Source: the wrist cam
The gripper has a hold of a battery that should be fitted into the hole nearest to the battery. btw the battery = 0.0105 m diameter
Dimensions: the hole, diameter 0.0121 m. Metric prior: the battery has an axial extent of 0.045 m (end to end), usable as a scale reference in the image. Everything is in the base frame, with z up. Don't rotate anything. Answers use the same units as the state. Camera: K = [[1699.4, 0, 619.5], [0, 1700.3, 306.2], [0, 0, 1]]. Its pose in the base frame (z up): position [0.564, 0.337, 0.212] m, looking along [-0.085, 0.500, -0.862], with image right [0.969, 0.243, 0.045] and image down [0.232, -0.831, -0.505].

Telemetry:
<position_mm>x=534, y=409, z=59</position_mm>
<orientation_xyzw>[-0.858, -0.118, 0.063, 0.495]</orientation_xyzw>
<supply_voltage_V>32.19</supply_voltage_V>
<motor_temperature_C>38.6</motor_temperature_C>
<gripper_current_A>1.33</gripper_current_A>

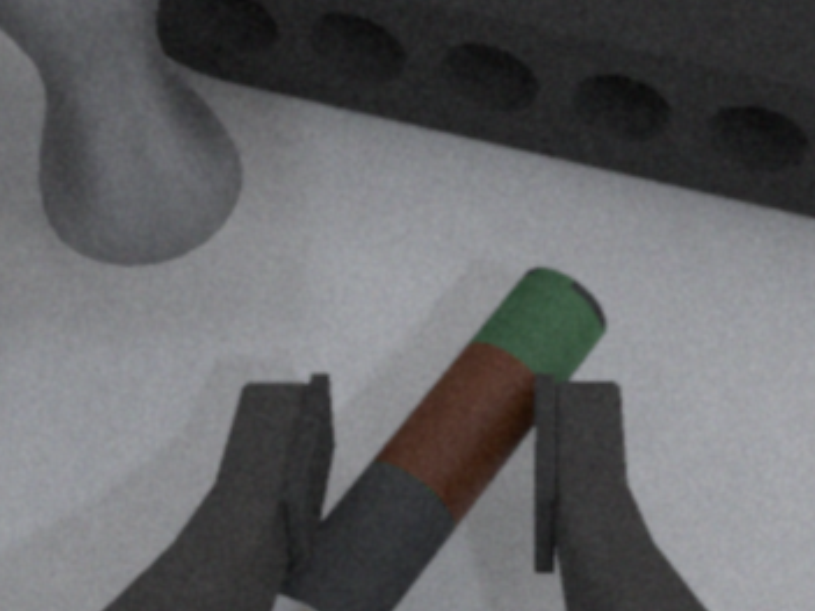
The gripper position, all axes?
x=534, y=409, z=59
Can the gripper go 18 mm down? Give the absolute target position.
x=534, y=409, z=41
